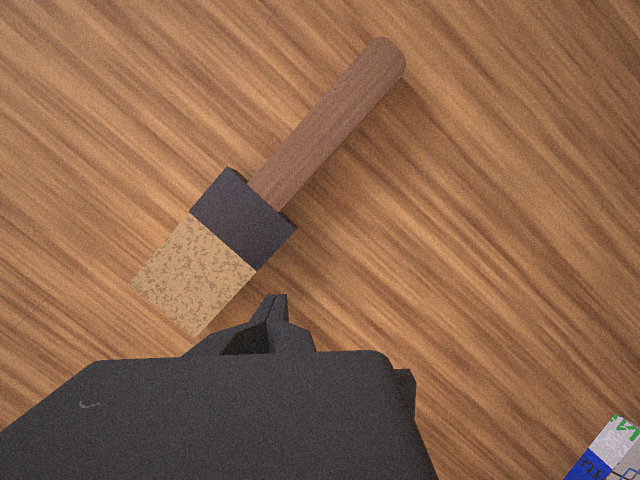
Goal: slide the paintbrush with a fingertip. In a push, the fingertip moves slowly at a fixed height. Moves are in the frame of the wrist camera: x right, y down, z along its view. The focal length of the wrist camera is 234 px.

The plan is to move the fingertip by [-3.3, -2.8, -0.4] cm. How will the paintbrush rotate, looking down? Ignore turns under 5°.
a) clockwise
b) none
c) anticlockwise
a

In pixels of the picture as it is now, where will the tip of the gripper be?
[207, 255]

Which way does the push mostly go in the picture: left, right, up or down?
left
